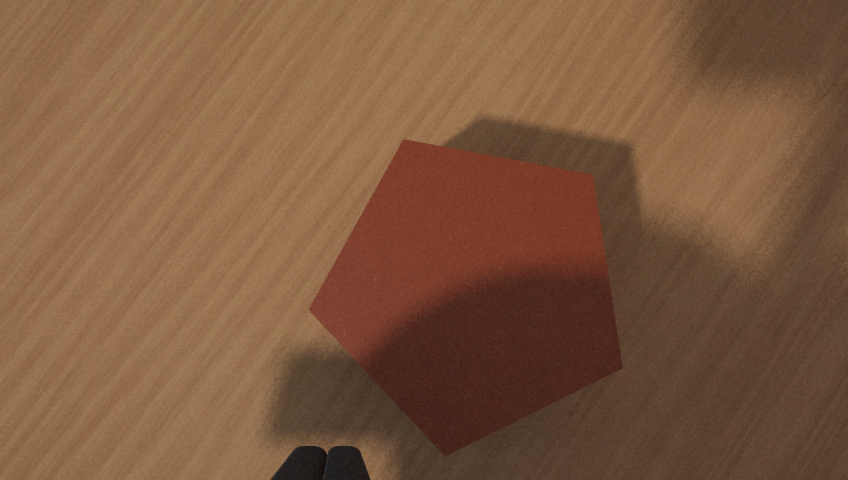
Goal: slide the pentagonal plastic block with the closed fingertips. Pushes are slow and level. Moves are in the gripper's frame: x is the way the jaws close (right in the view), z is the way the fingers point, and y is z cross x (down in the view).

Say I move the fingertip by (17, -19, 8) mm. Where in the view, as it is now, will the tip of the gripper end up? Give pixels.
(426, 343)

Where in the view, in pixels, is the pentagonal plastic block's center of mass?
(467, 287)

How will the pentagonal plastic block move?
It slides along with almost no turn.

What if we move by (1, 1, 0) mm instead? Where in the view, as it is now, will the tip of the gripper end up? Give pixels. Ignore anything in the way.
(333, 469)
